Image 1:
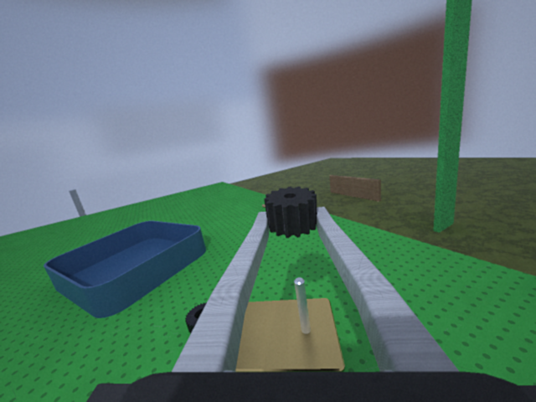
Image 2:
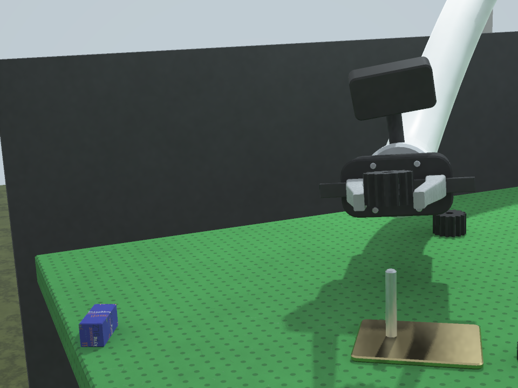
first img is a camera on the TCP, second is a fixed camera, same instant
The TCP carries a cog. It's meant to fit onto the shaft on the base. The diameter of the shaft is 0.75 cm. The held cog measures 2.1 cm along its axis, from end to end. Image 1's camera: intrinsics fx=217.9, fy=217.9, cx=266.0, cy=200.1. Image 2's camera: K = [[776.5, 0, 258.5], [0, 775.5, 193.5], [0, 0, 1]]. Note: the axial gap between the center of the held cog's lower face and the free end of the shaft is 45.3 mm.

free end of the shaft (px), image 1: (299,279)
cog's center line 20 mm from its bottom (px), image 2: (387,173)
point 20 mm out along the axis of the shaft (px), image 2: (390,241)
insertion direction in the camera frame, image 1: [0.16, 0.95, 0.28]
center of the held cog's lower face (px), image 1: (292,224)
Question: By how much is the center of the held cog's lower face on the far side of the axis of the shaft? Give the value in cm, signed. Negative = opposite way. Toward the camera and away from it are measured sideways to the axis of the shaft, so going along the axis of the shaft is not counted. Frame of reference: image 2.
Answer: 0.14
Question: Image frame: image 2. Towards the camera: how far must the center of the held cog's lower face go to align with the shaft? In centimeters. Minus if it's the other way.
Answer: 0.14
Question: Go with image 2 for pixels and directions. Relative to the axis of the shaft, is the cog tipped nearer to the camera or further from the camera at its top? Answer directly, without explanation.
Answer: further
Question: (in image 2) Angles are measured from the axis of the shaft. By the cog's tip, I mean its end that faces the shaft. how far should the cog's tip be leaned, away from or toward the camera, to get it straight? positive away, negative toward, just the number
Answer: +7°
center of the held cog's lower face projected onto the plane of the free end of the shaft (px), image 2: (389,269)
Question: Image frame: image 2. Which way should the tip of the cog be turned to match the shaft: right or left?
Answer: Left
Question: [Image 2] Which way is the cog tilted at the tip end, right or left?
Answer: Right
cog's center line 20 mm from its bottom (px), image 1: (289,197)
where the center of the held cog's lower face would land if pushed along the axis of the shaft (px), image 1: (300,281)
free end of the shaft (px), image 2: (390,269)
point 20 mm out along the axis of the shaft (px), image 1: (295,256)
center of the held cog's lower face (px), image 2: (389,203)
